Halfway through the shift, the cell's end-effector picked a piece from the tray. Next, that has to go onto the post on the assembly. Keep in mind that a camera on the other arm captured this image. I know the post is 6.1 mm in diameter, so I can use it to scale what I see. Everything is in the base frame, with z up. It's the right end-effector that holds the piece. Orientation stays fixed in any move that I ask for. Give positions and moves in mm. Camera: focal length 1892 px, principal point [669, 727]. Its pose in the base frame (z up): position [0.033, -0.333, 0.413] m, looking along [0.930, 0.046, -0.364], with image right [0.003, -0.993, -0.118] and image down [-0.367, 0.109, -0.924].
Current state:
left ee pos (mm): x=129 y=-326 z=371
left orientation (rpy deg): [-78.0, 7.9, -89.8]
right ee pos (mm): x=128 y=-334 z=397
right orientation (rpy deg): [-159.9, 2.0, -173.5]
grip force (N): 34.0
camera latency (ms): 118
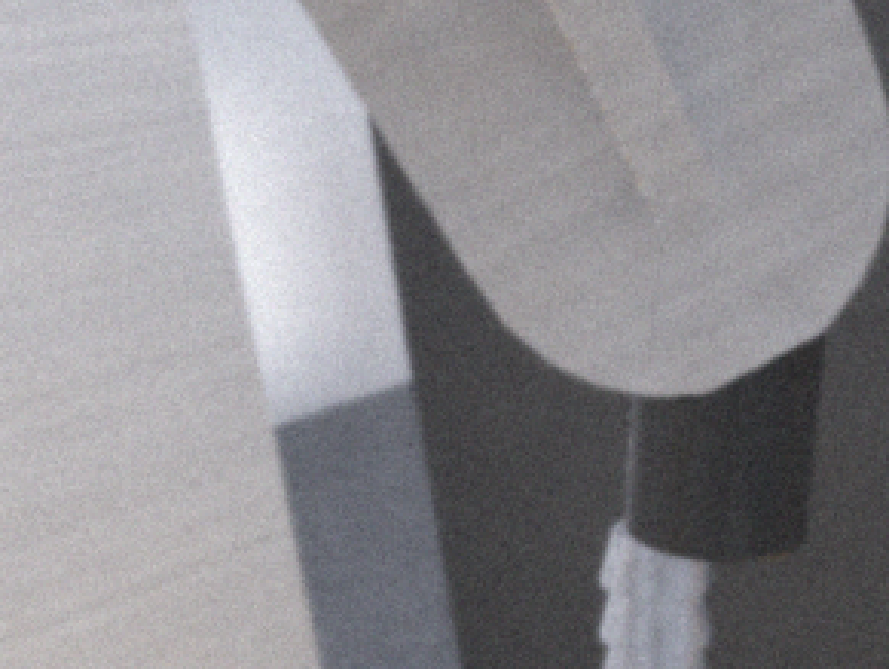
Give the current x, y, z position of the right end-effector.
x=128 y=-334 z=397
